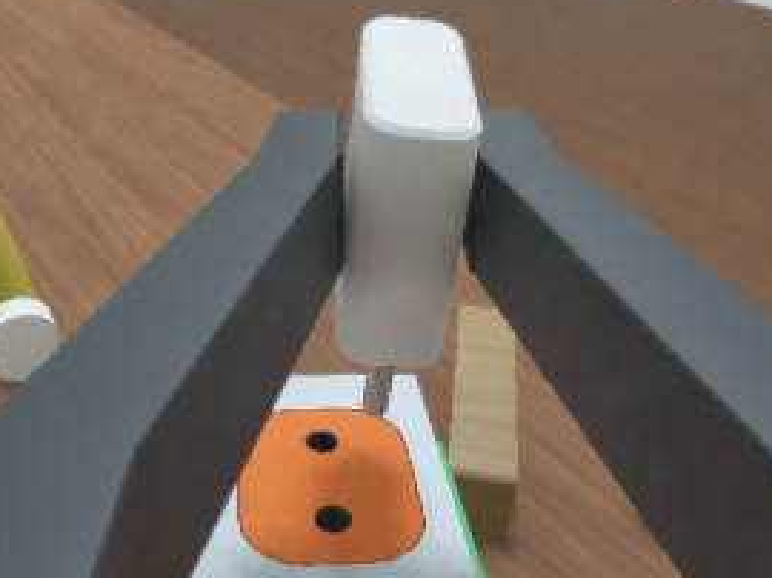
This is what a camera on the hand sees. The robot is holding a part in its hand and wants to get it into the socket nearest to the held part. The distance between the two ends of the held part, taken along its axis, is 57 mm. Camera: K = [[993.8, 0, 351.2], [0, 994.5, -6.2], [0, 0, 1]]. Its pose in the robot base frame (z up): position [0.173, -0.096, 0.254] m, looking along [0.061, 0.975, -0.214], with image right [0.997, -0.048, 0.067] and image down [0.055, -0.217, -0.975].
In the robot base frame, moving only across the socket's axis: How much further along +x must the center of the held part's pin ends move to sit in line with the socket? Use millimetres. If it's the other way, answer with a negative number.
-6.9

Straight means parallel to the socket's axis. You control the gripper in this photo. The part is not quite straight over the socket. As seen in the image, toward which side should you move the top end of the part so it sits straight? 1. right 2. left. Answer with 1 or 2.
2

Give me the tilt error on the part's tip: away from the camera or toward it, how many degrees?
Away from the camera, 9°

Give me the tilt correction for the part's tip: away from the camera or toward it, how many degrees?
Toward the camera, 9°

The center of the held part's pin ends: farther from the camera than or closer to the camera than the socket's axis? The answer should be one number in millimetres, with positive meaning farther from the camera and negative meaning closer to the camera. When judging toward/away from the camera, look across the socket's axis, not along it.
4.9

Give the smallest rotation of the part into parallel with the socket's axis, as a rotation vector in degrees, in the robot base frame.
[-9, -2, 0]

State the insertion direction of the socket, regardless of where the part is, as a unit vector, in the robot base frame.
[0.00, 0.00, -1.00]

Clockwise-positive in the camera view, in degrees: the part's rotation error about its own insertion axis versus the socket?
7°

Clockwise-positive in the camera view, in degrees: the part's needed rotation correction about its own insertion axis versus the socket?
-7°
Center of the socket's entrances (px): (327, 478)
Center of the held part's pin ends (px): (373, 367)
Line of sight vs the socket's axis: 52 deg
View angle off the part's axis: 49 deg
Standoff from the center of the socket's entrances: 18.5 mm
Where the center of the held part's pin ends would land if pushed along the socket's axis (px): (366, 462)
